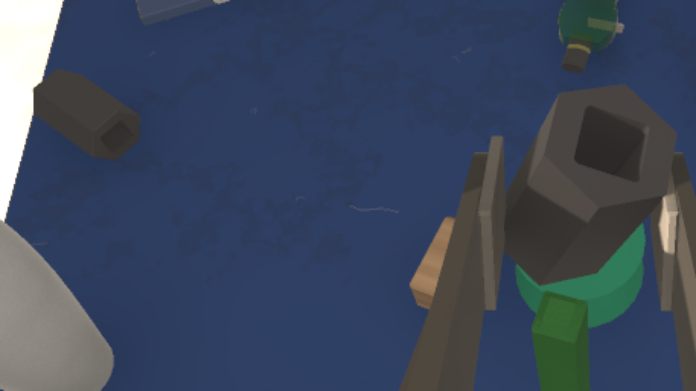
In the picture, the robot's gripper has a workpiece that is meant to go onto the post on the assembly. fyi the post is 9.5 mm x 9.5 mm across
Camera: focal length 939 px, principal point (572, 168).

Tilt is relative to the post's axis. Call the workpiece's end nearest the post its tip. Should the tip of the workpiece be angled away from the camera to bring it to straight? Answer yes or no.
no

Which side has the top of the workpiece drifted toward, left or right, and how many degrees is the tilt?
Right, 17.3°

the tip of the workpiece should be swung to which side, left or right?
right

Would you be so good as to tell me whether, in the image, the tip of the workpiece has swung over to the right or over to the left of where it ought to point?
It has swung 17.3° over to the left.

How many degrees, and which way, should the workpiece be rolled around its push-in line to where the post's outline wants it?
5.7° clockwise.
